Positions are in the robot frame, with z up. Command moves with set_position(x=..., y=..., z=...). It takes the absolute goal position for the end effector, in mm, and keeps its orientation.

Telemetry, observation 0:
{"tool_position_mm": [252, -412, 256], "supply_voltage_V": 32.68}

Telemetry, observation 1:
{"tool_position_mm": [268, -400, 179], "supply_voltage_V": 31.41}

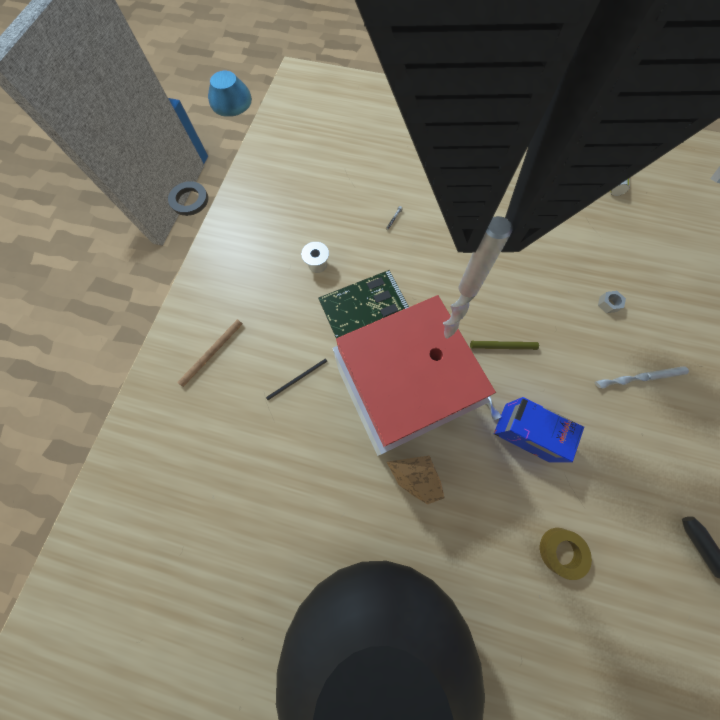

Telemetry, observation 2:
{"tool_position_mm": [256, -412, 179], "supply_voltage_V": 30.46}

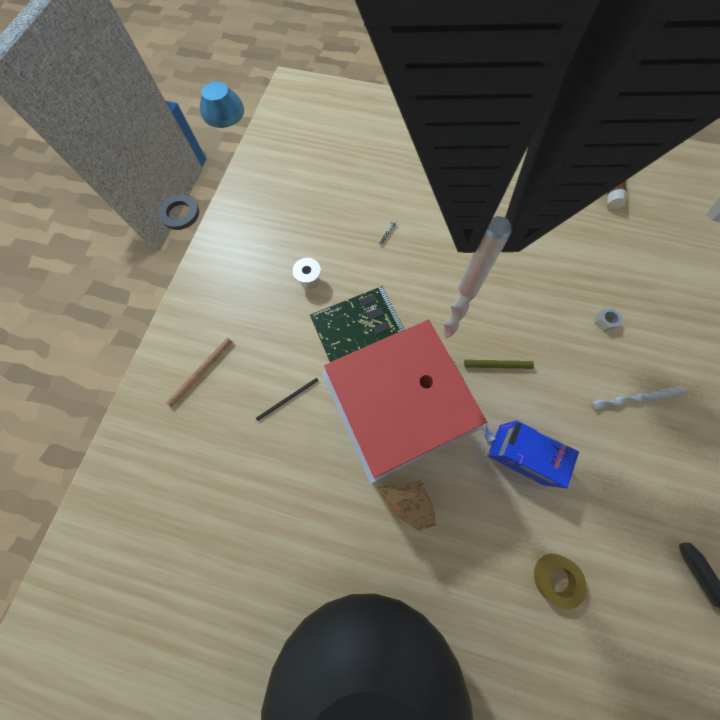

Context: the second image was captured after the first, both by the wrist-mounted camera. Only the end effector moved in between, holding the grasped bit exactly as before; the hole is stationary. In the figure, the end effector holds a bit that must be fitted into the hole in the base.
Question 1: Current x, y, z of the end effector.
[256, -412, 179]
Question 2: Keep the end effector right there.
set_position(x=256, y=-412, z=179)
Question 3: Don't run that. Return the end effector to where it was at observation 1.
set_position(x=268, y=-400, z=179)
